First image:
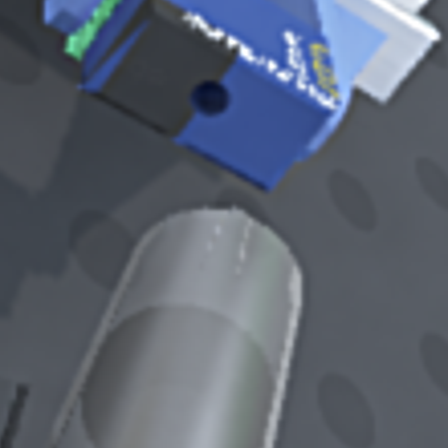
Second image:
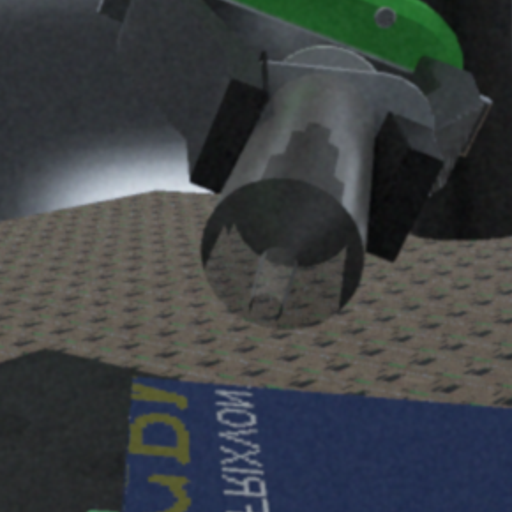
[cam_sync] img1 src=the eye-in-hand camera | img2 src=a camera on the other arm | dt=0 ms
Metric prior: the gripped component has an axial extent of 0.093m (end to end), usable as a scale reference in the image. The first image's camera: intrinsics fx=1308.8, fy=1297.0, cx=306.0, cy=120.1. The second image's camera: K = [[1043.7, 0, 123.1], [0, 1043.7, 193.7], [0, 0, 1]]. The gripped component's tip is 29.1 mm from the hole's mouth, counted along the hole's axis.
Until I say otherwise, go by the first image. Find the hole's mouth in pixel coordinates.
(210, 98)
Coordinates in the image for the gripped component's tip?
(235, 221)
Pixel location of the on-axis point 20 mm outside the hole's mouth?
(213, 172)
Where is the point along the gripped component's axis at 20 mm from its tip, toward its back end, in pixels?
(208, 307)
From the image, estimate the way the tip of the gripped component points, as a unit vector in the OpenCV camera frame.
[0.10, -0.39, 0.91]
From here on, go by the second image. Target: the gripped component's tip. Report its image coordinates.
(265, 308)
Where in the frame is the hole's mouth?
(335, 479)
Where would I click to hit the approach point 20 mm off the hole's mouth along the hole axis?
(304, 354)
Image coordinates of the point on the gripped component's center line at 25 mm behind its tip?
(288, 229)
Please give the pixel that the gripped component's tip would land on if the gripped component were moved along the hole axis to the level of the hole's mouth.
(298, 475)
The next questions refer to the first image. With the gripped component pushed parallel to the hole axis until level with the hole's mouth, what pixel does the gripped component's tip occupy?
(228, 108)
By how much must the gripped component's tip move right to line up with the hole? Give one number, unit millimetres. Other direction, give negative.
-2.4
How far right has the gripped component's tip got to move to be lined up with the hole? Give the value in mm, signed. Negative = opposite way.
-2.4
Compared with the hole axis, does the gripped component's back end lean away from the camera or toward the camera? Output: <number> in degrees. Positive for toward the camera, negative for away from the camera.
6.1
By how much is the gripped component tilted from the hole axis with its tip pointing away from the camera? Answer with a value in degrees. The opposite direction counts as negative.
6.1
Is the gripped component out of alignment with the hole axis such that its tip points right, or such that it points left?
right
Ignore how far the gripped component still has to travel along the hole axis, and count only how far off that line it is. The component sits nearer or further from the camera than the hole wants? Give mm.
Further, 1.7 mm.
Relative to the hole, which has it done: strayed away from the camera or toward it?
away
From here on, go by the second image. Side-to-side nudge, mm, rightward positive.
2.8 mm
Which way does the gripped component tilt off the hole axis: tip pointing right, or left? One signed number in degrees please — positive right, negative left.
-10.9
